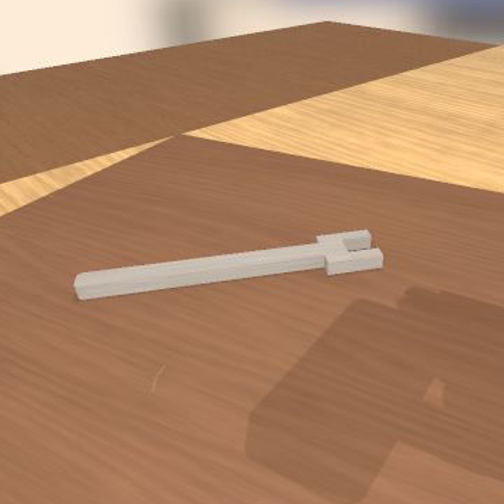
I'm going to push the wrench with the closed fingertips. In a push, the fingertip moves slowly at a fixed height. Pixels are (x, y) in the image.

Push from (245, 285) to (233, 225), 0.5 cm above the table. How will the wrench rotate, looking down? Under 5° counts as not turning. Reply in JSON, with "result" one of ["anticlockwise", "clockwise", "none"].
{"result": "clockwise"}
